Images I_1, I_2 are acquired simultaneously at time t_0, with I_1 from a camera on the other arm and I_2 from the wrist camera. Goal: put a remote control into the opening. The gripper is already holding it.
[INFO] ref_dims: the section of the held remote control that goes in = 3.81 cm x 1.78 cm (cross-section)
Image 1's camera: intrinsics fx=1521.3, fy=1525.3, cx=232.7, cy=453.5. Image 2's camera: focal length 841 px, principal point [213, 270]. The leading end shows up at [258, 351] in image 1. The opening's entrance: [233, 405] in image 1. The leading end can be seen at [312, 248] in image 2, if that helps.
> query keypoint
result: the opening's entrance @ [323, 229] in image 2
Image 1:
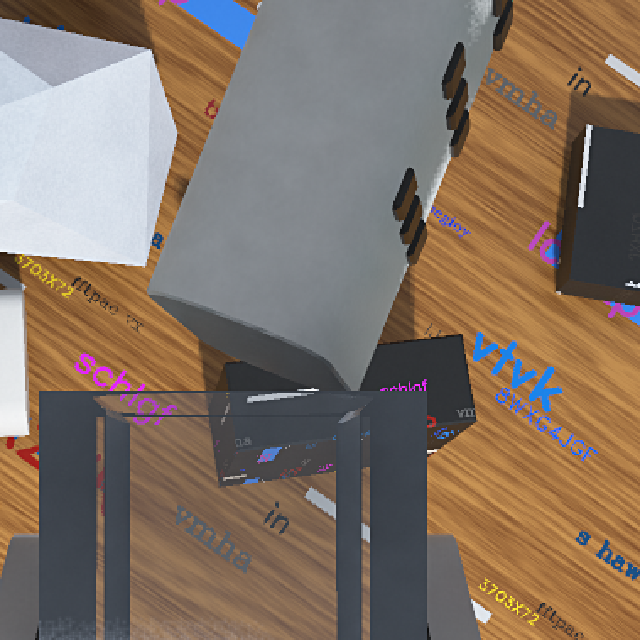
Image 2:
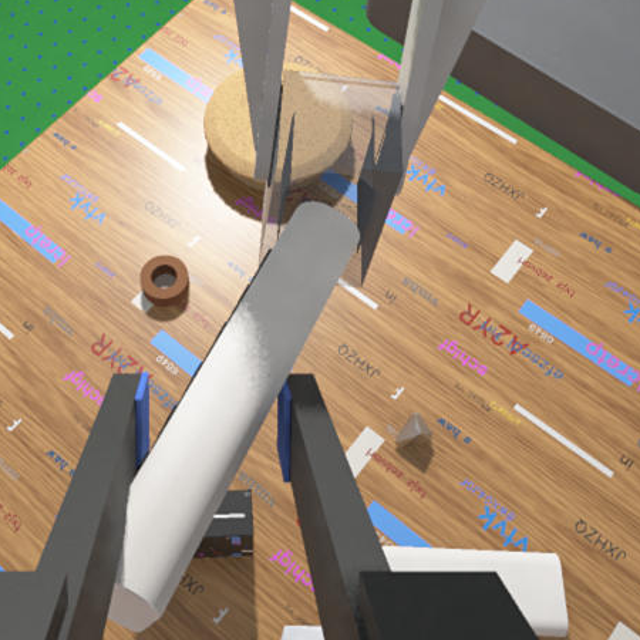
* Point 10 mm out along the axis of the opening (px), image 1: [233, 301]
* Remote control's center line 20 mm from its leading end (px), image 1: [334, 160]
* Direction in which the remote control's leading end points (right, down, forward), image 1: [-0.37, 0.93, -0.02]
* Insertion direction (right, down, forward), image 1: [0.00, 1.00, -0.01]
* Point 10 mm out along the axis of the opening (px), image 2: [322, 259]
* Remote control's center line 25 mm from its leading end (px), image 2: [273, 318]
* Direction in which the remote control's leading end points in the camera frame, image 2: [0.46, -0.72, 0.52]
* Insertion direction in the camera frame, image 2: [0.10, -0.82, 0.57]
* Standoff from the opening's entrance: 5.3 mm
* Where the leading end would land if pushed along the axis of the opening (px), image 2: [313, 232]
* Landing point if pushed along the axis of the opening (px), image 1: [258, 406]
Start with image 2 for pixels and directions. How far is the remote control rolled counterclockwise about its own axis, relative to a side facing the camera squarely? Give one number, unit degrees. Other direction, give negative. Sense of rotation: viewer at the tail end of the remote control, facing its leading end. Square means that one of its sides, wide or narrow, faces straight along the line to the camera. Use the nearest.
-1.9
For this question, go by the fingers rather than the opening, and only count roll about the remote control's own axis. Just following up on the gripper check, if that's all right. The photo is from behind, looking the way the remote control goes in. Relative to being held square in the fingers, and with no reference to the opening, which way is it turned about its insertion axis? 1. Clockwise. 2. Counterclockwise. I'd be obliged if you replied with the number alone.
1
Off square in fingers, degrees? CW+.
+14.3°
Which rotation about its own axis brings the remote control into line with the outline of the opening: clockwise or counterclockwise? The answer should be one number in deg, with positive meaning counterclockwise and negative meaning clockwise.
10.9
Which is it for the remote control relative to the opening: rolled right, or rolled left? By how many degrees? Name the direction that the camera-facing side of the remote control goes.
10.9 deg right
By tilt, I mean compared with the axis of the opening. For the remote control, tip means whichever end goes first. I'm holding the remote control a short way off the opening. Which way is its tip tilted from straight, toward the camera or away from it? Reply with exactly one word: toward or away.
away
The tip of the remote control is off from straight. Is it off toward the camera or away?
away
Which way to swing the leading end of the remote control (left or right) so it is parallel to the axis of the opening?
Left
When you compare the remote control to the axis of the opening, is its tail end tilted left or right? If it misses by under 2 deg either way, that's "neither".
Left
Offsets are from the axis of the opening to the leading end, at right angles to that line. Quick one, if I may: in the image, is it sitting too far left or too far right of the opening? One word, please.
left
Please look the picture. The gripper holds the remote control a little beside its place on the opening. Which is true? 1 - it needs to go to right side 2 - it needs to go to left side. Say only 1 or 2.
1
